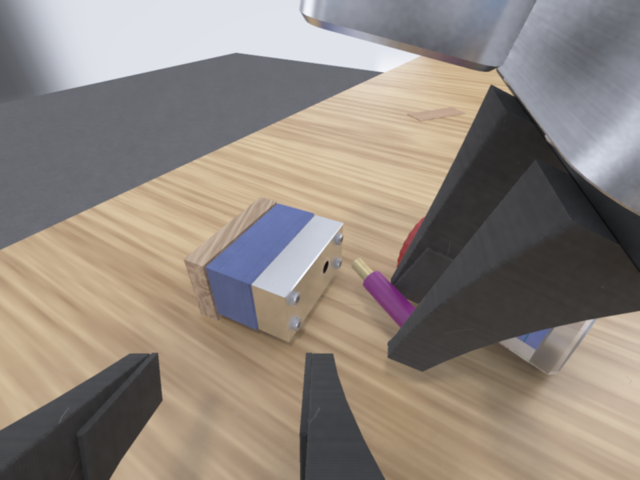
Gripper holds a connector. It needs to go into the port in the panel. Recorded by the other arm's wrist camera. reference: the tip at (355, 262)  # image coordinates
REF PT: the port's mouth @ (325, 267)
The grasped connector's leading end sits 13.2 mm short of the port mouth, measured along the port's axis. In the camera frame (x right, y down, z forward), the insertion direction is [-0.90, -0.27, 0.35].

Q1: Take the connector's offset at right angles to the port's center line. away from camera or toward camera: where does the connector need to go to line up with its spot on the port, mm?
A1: away from camera, 4.3 mm

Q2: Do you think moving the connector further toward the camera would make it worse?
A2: Yes

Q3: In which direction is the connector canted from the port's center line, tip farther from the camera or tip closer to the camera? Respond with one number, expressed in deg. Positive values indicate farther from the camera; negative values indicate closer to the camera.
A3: 21

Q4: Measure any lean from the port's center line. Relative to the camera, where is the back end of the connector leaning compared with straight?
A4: Toward the camera

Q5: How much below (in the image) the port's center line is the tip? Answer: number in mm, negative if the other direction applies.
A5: -6.0

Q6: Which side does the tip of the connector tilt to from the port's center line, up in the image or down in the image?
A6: up

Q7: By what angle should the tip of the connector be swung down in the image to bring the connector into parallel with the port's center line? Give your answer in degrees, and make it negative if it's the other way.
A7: 25

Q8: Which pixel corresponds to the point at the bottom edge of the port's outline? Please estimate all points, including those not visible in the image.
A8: (323, 273)

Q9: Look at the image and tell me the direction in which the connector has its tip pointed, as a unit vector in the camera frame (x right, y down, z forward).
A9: [-0.52, -0.59, 0.62]

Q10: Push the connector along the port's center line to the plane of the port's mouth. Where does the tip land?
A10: (327, 253)
